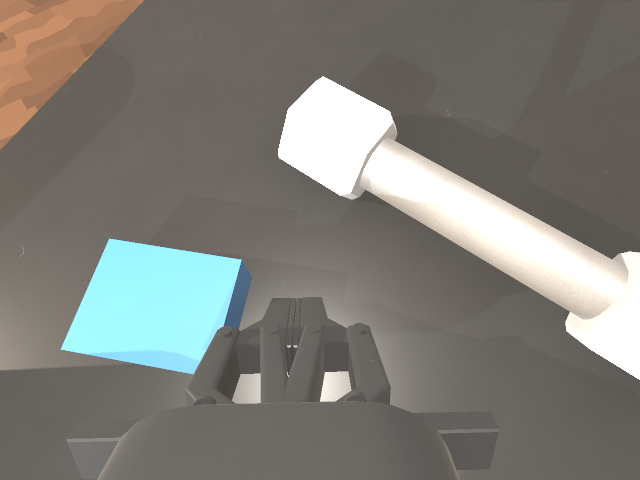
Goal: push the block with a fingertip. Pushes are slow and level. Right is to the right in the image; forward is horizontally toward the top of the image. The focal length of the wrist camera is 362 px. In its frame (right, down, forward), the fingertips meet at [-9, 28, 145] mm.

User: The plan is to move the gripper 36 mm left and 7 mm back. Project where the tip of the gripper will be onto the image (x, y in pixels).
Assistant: [205, 329]

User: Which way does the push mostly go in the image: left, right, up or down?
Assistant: left

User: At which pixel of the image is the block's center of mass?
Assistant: [167, 309]

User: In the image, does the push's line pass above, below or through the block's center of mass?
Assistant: Below it

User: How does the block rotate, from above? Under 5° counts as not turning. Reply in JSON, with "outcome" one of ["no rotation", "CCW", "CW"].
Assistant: {"outcome": "CW"}
